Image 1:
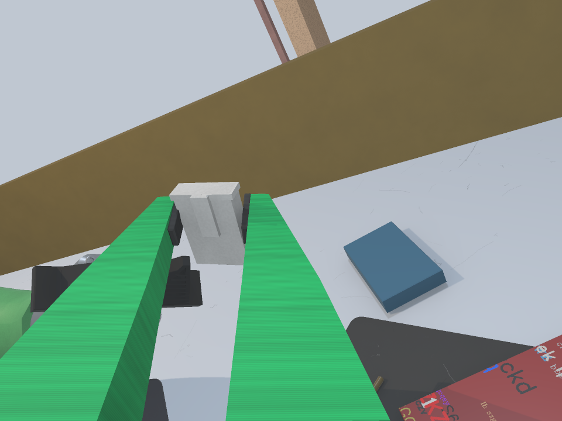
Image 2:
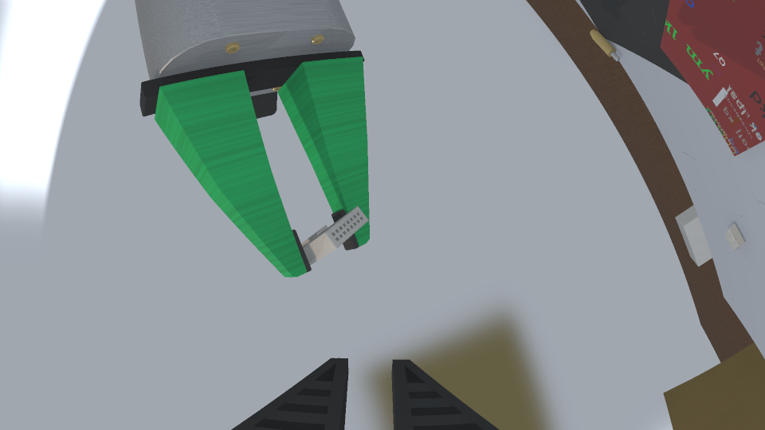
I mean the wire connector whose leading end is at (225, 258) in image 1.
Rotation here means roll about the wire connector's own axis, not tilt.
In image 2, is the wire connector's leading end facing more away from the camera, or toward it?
Toward
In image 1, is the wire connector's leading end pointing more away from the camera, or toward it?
Away
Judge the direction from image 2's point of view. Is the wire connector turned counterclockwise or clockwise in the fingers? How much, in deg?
Counterclockwise, 13.3°
